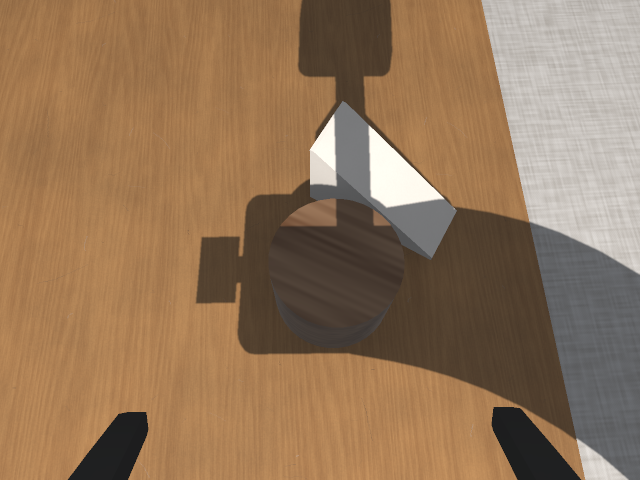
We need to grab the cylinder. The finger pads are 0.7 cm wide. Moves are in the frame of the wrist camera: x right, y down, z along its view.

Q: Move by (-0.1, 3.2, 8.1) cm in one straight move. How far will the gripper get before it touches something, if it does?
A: All the way

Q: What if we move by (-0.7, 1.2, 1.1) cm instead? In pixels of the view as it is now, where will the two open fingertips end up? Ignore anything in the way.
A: (134, 449) and (456, 444)

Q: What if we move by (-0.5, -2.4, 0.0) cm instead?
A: (129, 332) and (474, 329)

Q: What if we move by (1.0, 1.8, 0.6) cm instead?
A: (188, 475) and (519, 470)

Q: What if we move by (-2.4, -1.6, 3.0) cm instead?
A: (106, 341) and (393, 338)

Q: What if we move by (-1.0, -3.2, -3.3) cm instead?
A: (47, 324) and (494, 320)

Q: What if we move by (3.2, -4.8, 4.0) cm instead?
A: (275, 245) and (545, 243)

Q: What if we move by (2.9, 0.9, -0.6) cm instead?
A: (250, 464) and (609, 458)

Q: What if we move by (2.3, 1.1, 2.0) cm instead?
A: (242, 432) and (545, 428)
